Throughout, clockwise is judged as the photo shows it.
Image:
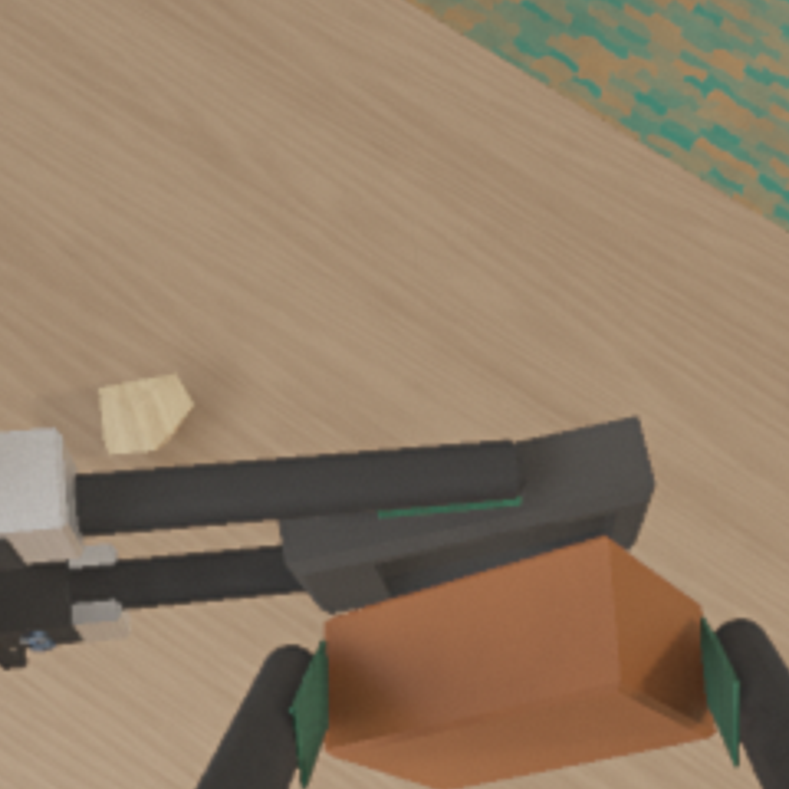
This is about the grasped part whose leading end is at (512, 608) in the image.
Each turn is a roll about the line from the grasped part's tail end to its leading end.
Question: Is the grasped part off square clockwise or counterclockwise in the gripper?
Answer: Counterclockwise
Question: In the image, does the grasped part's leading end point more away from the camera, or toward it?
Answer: Away
